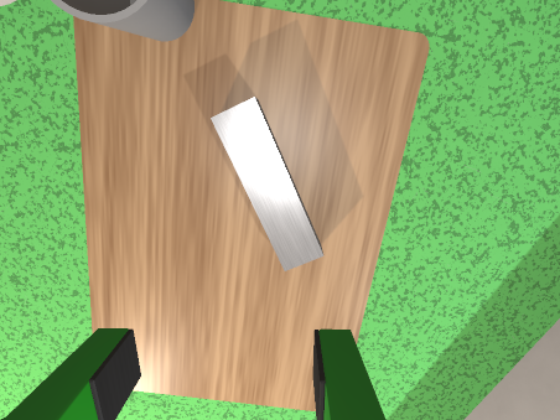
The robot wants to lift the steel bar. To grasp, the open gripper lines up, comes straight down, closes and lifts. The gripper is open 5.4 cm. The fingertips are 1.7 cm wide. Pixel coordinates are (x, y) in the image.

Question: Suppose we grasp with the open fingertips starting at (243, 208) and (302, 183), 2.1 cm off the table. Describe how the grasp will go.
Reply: It's held firmly, and lifts cleanly.
